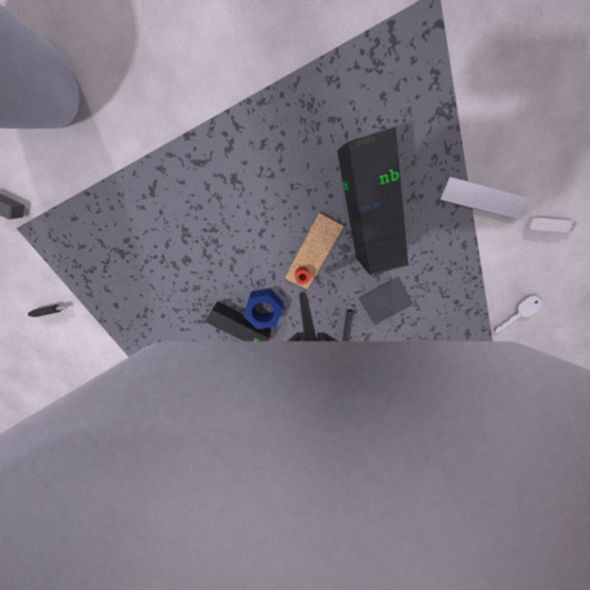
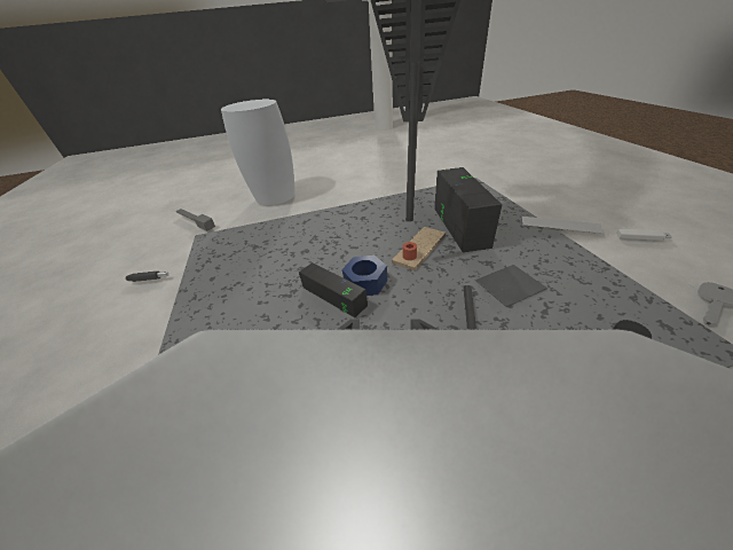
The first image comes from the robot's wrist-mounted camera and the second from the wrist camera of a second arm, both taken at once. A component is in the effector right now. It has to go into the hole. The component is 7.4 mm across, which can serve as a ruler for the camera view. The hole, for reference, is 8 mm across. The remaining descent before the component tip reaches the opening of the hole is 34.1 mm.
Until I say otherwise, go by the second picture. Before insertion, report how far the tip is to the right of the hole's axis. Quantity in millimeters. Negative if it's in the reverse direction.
-0.7
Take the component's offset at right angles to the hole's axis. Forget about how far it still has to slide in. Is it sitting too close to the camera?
Yes
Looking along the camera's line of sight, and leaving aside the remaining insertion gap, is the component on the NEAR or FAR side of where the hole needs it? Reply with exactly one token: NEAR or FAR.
NEAR
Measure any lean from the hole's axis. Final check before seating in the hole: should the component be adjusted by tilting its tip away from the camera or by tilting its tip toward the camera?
It should be adjusted by tilting its tip 7° away from the camera.
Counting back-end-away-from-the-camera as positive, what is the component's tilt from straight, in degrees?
7 degrees
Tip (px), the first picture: (302, 295)
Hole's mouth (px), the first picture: (302, 277)
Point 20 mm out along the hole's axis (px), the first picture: (303, 284)
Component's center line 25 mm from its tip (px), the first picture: (304, 304)
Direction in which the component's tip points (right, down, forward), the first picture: [-0.02, -0.30, 0.95]
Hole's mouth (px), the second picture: (409, 246)
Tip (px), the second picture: (409, 220)
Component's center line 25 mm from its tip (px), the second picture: (410, 195)
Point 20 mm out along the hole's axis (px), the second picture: (410, 229)
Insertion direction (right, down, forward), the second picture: [0.08, 0.76, 0.64]
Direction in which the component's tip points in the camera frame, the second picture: [0.04, 0.83, 0.55]
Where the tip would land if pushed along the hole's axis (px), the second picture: (409, 248)
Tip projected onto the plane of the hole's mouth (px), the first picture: (302, 282)
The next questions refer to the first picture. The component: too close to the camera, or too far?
Too far
